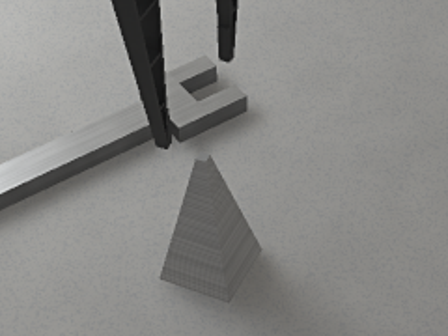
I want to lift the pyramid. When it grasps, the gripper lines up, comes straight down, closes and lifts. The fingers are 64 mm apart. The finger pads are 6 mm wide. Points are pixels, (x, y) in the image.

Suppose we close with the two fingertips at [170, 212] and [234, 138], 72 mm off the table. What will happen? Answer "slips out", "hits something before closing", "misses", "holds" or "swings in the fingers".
holds
